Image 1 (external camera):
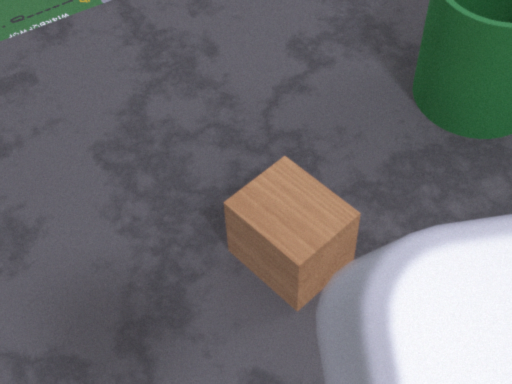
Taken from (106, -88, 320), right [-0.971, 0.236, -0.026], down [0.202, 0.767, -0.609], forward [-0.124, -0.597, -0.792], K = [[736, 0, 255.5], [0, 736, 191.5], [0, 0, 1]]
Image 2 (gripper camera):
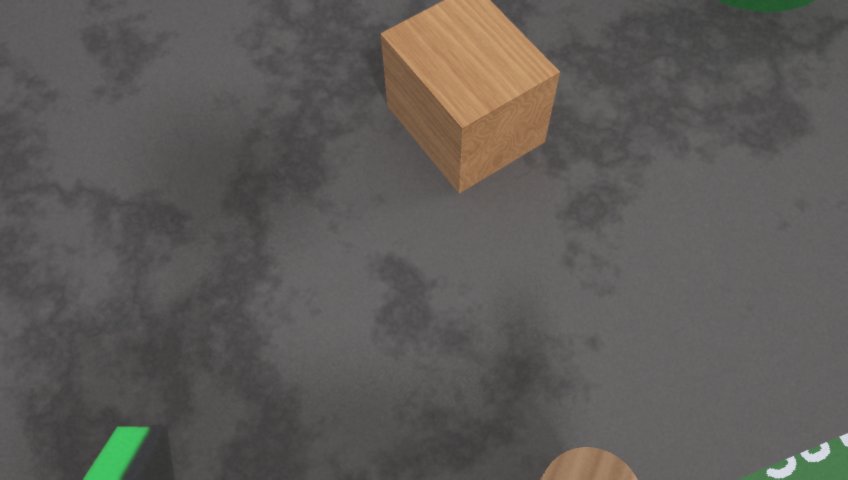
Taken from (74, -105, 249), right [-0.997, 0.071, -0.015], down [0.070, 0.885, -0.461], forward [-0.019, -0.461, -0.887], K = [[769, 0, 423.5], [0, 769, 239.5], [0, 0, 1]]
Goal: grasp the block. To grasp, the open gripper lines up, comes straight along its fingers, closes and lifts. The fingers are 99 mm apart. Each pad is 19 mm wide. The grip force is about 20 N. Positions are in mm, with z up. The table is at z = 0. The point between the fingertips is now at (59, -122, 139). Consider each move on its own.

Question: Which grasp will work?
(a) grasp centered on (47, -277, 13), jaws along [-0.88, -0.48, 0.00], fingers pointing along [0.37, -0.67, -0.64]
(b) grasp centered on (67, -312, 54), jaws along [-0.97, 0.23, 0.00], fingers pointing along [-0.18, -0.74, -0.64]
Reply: (a)

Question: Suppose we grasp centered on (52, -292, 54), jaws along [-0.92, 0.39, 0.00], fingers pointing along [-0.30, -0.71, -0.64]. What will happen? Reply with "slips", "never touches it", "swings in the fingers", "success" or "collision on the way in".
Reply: never touches it

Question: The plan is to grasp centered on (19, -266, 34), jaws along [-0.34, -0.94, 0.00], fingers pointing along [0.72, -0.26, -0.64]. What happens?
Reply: A finger catches its edge, and pushes it aside.

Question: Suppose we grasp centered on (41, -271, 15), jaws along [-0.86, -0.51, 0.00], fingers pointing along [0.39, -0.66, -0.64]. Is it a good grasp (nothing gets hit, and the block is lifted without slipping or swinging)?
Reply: Yes.

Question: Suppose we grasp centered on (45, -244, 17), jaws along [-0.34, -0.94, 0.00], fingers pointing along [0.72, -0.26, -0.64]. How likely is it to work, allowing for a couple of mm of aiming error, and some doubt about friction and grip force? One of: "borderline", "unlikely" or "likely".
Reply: unlikely

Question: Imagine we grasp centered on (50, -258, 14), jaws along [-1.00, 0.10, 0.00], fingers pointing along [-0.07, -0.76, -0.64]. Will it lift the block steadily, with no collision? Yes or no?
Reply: No

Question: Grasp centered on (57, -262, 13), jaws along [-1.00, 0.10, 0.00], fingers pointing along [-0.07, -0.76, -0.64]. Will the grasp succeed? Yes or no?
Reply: No

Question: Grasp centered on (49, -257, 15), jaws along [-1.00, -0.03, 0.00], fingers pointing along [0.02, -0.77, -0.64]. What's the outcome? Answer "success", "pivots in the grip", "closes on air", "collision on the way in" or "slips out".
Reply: slips out

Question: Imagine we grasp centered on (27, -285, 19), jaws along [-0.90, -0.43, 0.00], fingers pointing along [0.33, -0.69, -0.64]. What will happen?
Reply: It's held firmly, and lifts cleanly.

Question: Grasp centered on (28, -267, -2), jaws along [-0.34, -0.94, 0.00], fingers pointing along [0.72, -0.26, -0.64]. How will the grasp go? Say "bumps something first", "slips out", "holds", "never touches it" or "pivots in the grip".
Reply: bumps something first

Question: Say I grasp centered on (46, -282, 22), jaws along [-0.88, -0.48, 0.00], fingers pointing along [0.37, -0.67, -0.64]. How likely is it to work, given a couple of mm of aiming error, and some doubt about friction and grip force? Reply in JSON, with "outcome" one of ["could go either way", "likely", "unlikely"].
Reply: {"outcome": "likely"}
